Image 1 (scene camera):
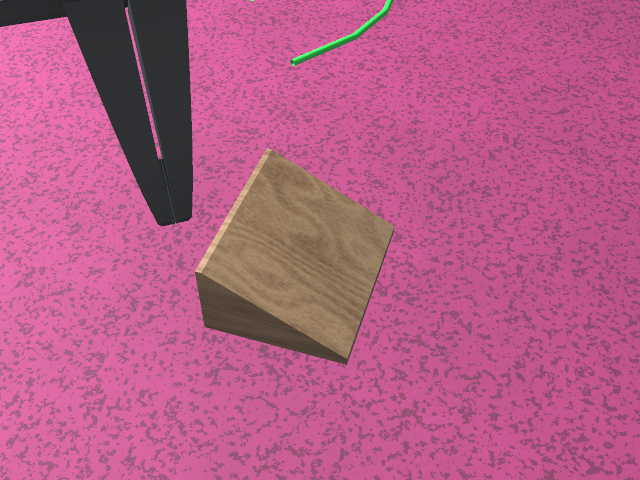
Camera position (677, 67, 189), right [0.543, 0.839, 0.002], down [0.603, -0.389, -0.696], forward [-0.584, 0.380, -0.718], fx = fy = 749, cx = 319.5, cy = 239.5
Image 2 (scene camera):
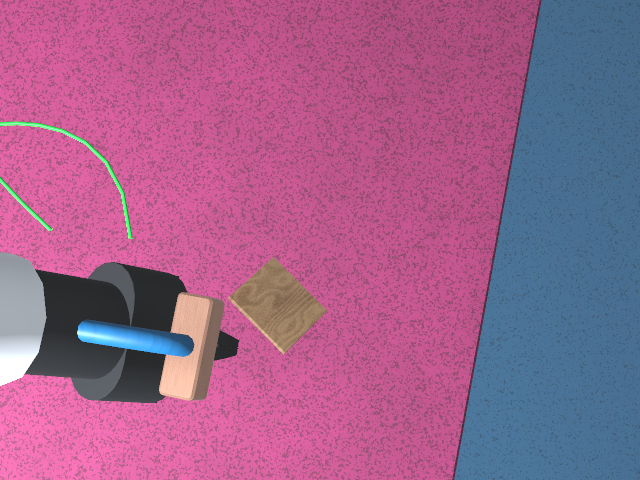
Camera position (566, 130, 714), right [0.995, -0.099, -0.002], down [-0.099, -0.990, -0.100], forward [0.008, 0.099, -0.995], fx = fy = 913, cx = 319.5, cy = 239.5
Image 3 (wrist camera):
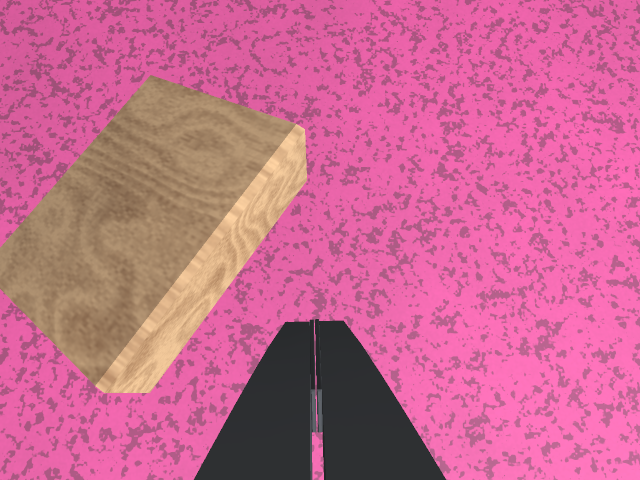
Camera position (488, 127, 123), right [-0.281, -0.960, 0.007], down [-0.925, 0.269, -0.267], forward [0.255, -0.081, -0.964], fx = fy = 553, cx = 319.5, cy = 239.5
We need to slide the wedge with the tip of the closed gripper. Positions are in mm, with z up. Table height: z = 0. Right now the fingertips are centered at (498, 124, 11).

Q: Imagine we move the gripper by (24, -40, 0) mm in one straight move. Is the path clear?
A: Yes.

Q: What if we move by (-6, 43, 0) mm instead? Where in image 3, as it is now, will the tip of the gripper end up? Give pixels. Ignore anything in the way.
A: (110, 429)

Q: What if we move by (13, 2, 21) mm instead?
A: (281, 257)

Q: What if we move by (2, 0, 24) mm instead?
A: (311, 312)
